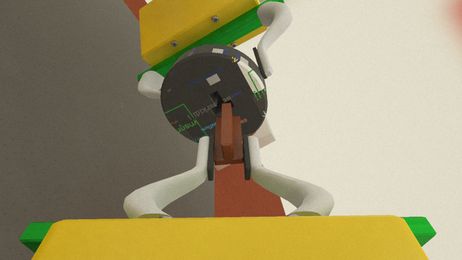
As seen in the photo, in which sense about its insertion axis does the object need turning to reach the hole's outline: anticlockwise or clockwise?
anticlockwise

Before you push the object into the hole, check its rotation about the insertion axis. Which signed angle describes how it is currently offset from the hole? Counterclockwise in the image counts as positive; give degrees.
-24°

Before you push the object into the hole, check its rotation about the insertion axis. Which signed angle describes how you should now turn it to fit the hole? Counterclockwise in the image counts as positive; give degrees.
+24°

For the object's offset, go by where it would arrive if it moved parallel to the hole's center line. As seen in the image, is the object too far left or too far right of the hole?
Too far right

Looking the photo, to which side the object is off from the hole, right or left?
Right

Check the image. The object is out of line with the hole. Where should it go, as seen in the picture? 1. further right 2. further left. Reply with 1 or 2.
2

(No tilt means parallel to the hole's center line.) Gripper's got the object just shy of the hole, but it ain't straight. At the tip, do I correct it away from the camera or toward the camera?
Away

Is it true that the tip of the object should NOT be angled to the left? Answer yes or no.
yes

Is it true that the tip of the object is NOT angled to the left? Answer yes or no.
no

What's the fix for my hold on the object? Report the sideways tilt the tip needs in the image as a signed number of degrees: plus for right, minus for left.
5°

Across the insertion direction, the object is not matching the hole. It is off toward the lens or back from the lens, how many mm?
Toward the lens, 6 mm.

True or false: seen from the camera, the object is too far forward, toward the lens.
True

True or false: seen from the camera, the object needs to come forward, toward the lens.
False
